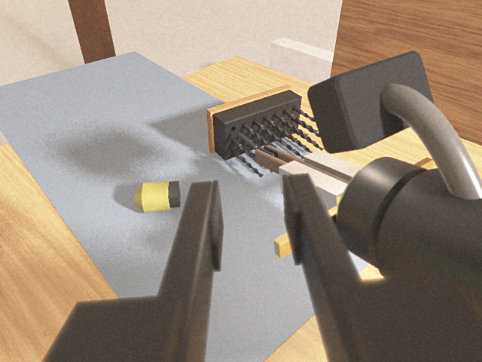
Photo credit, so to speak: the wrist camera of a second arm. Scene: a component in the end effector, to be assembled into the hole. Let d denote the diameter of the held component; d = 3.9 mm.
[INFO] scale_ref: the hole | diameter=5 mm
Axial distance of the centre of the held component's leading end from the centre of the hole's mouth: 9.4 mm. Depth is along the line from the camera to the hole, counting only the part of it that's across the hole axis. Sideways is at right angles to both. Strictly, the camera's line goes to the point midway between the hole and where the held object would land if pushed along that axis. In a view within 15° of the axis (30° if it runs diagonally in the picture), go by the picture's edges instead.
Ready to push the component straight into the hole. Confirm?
Yes. It's lined up and straight, so slide it straight in.
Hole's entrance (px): (233, 129)
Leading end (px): (238, 133)
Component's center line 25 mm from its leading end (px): (255, 147)
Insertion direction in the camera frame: [-0.57, -0.52, 0.63]
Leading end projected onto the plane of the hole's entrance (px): (233, 129)
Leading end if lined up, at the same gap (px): (238, 133)
